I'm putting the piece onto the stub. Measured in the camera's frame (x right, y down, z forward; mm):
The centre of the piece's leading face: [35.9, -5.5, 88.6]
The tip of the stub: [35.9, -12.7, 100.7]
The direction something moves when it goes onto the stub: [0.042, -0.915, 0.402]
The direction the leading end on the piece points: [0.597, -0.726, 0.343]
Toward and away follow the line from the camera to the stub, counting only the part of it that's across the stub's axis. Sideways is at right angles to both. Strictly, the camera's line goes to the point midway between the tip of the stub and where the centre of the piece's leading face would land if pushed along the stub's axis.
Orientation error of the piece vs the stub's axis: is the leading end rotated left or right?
right
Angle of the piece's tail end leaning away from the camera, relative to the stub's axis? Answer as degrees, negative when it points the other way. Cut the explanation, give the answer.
-16
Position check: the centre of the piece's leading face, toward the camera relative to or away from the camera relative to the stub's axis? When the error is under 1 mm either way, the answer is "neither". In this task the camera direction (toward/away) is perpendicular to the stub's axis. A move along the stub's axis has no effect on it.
toward
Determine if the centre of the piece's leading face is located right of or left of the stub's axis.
right
